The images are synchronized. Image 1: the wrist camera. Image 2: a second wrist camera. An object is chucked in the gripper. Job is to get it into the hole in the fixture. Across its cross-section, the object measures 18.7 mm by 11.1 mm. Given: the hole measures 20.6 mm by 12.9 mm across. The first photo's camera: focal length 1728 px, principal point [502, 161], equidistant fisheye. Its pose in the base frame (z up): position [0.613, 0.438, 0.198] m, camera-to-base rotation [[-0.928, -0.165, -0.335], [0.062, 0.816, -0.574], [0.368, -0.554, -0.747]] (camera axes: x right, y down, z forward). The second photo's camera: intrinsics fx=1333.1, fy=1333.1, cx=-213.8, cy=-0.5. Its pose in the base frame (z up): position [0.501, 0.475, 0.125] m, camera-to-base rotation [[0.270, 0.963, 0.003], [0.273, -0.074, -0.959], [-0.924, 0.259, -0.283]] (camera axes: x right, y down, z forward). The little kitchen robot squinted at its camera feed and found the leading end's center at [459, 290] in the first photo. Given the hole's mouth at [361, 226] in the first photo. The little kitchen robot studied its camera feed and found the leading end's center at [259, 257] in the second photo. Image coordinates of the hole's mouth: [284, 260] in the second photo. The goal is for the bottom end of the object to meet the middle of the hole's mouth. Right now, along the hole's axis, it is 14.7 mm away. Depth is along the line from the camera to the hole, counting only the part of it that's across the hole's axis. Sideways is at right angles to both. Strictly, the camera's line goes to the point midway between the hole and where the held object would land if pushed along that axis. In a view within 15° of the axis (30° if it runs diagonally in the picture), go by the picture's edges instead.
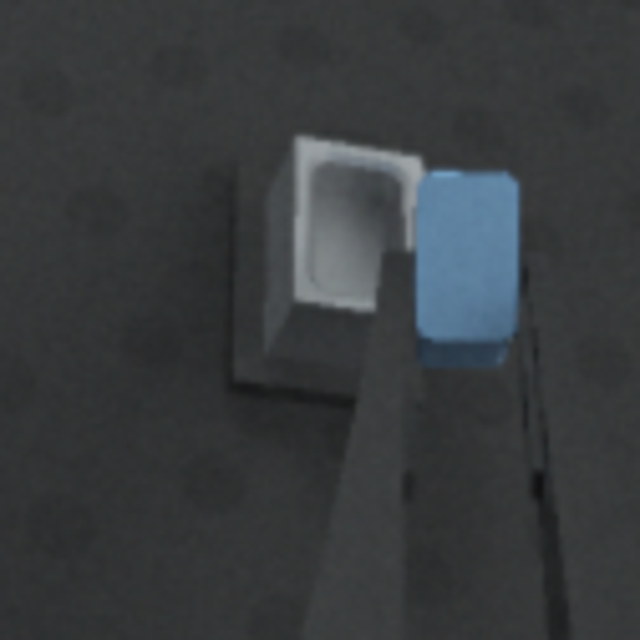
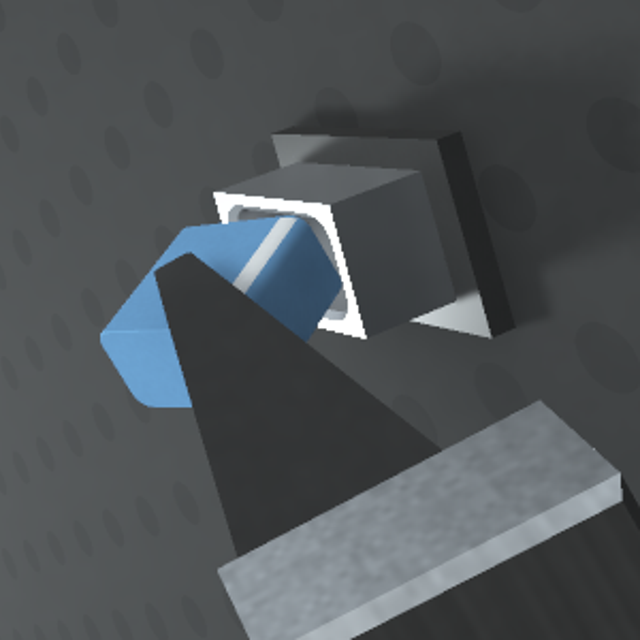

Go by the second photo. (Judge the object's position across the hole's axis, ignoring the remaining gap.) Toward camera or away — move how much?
18.5 mm away from the camera.
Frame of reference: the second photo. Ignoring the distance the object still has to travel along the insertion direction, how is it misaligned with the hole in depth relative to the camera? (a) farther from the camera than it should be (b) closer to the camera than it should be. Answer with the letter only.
b
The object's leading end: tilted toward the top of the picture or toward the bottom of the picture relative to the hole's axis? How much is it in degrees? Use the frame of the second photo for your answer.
Up, 23 degrees
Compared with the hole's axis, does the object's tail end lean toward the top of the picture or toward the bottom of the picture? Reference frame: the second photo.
Down
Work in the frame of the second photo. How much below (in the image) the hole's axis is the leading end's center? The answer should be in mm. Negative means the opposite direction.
-1.5
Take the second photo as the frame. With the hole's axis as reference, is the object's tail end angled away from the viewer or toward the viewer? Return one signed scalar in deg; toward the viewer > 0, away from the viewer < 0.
+15
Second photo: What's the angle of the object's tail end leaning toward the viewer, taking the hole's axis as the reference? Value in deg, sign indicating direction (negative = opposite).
+15
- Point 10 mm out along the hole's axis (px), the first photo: [385, 184]
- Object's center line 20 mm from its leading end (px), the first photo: [466, 257]
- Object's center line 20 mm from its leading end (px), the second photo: [182, 365]
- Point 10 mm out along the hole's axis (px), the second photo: [224, 283]
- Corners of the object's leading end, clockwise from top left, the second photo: [175, 227], [303, 212], [349, 290], [218, 298]
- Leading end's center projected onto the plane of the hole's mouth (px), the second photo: [355, 220]
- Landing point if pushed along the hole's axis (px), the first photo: [418, 347]
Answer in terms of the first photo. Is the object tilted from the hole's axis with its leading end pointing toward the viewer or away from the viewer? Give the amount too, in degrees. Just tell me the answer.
Away, 27 degrees
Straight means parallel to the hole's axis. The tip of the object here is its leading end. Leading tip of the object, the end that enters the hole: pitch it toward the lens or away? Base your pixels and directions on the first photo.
Toward the lens
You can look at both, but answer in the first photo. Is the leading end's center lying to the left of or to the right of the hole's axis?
Right
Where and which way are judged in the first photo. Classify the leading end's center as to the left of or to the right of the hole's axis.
Right
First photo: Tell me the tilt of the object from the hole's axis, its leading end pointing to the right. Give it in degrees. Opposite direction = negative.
+6
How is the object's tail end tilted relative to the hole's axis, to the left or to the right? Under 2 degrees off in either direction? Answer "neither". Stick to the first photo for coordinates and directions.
Left
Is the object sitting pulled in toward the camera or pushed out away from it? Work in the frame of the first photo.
Pulled in toward the camera, 11.5 mm.
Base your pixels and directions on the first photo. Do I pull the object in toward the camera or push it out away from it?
Push it out away from the camera, 11.5 mm.
